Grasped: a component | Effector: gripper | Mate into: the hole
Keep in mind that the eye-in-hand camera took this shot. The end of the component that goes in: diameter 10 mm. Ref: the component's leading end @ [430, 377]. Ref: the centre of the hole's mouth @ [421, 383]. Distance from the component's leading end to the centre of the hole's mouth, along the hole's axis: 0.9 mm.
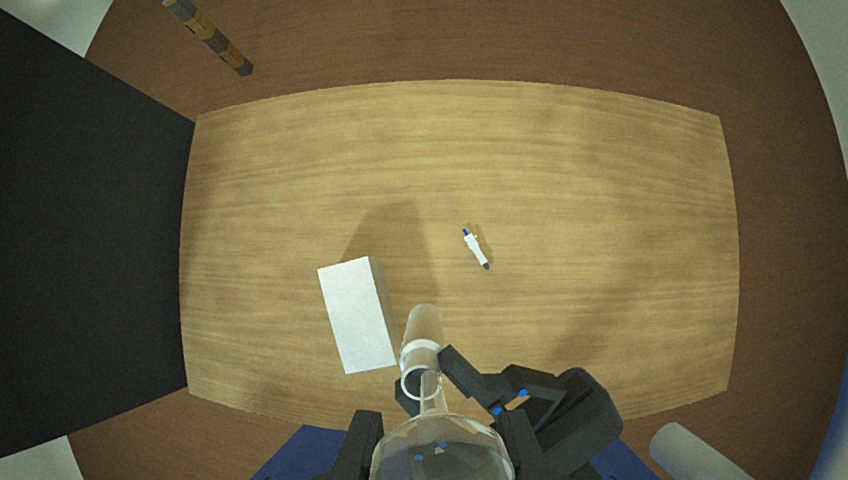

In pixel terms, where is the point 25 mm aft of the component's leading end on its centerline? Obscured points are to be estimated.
[433, 411]
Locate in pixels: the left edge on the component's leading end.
[420, 377]
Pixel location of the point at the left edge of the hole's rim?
[404, 382]
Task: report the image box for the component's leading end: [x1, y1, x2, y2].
[420, 369, 439, 385]
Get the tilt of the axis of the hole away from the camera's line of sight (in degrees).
26.9°
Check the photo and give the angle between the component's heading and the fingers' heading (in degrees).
10.8°
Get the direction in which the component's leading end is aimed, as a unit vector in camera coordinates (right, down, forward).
[-0.03, -0.08, 1.00]
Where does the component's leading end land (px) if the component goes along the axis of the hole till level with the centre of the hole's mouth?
[430, 377]
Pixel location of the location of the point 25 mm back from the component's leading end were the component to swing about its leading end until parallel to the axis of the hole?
[430, 407]
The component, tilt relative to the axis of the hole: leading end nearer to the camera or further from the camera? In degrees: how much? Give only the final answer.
Nearer, 3.7°
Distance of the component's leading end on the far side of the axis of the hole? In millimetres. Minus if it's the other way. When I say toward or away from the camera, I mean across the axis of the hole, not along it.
-3.2
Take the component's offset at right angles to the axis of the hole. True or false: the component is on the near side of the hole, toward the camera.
True
